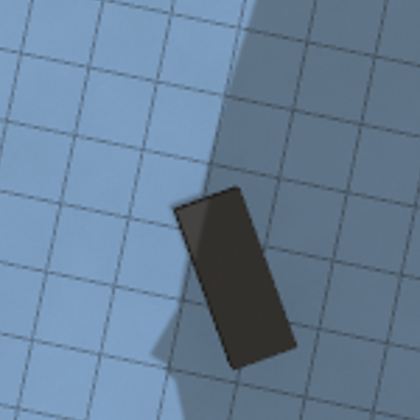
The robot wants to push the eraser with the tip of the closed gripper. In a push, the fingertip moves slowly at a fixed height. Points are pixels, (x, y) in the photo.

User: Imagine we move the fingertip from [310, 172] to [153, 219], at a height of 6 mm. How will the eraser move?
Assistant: It slides, and turns counterclockwise by about 50° (seen from above).
